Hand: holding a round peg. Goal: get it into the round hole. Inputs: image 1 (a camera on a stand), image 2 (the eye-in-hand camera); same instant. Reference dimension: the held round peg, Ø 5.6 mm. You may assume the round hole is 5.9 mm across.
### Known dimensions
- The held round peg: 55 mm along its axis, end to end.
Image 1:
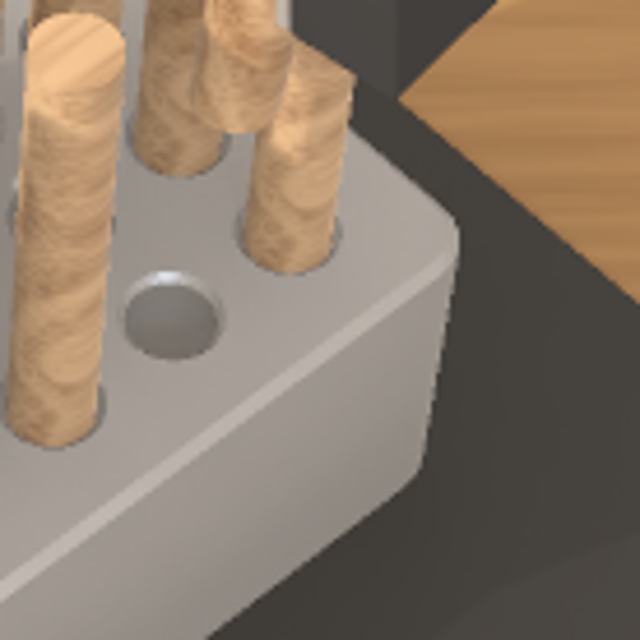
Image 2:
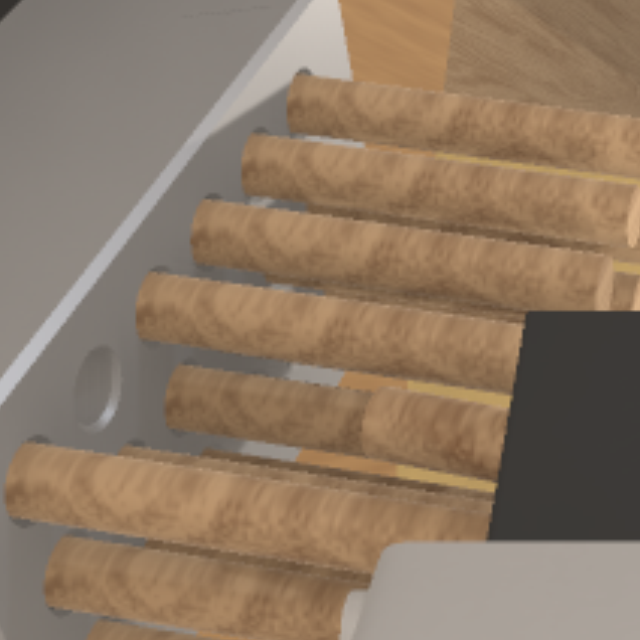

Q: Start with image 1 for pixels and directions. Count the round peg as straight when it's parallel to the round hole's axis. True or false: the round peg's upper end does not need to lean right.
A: true

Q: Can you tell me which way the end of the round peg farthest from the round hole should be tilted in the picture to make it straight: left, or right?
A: Left

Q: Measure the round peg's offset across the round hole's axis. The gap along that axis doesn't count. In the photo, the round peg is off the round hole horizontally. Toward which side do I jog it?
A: The left side

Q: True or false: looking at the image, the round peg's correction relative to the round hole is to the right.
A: False

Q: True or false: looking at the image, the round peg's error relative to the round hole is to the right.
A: True

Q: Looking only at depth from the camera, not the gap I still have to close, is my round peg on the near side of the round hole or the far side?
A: It's on the near side.
